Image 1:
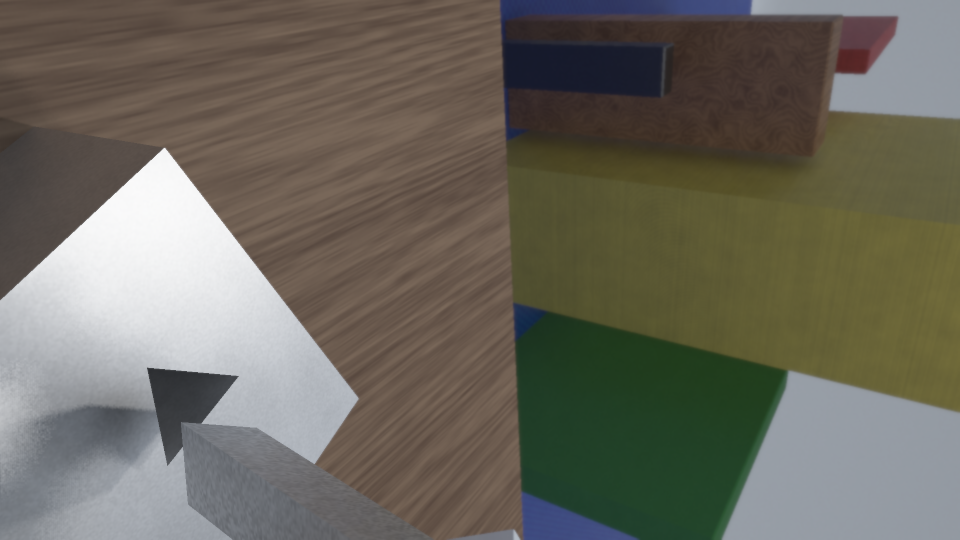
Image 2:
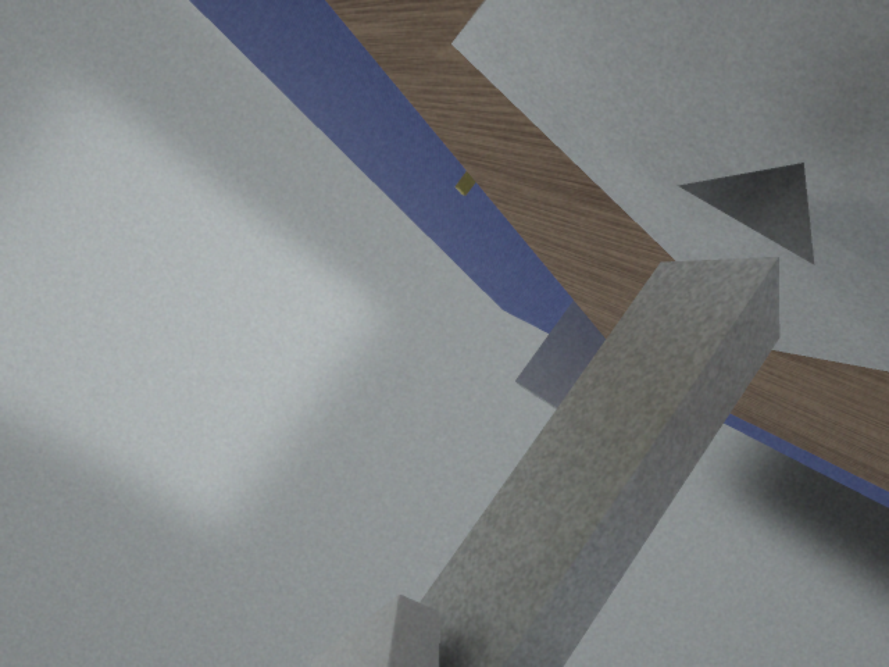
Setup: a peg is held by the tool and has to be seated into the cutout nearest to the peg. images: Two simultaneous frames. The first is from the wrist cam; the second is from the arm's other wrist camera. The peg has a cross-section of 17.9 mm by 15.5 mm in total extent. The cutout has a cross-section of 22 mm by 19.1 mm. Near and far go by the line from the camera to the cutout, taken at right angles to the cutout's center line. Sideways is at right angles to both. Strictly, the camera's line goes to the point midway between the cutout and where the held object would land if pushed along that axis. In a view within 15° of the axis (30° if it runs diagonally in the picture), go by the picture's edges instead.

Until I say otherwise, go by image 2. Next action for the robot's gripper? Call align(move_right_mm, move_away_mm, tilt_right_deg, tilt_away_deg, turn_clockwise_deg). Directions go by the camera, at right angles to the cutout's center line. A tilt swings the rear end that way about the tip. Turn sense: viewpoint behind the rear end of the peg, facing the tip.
align(-3.3, 5.0, -1, 5, -3)
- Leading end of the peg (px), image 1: (210, 451)
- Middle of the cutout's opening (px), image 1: (186, 403)
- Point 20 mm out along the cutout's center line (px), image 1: (253, 434)
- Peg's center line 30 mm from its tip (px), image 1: (320, 528)
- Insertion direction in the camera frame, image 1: [-0.84, -0.19, 0.52]
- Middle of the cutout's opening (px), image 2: (760, 206)
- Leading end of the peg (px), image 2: (736, 287)
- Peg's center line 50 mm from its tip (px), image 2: (500, 633)
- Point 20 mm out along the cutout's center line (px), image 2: (675, 326)
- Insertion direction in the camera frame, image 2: [0.59, -0.81, 0.04]
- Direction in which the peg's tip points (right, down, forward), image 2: [0.60, -0.79, 0.13]
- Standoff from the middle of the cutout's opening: 13 mm
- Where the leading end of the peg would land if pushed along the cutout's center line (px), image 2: (797, 201)
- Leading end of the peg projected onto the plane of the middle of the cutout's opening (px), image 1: (166, 429)
